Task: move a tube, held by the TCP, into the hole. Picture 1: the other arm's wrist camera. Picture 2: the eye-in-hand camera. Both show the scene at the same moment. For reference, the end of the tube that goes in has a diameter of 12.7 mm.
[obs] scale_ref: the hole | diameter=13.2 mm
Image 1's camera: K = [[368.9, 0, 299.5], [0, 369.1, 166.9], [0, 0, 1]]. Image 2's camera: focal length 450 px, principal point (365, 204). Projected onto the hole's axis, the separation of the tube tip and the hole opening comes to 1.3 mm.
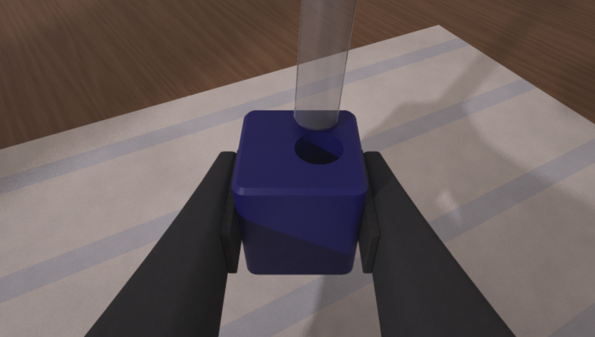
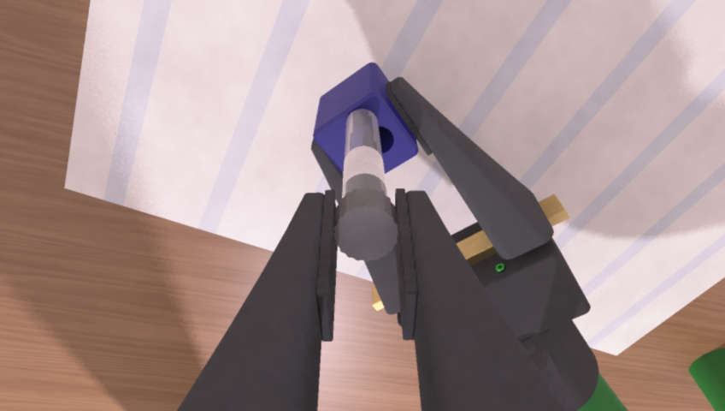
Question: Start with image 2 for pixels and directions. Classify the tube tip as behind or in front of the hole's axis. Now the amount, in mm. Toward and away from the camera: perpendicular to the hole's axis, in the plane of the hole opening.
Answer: in front, 9 mm
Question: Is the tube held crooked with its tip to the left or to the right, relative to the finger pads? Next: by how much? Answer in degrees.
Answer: left, 1°
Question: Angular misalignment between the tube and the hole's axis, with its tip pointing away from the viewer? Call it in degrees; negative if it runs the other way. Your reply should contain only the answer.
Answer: 6
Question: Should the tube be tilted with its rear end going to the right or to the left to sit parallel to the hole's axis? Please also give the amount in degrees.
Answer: left, 1°
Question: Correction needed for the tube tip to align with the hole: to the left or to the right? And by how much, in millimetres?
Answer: right, 6 mm
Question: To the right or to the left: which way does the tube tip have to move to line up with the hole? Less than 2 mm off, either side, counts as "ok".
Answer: right
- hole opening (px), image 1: (319, 147)
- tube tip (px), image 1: (315, 119)
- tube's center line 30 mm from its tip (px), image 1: (327, 10)
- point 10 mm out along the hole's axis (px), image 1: (320, 117)
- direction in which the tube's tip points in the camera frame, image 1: [-0.07, 0.77, 0.63]
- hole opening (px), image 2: (378, 140)
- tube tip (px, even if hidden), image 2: (362, 123)
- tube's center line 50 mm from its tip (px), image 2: (364, 176)
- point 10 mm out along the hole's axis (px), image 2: (379, 152)
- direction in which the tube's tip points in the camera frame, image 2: [-0.02, -0.48, 0.88]
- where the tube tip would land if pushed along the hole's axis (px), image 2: (362, 122)
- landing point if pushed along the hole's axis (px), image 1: (315, 123)
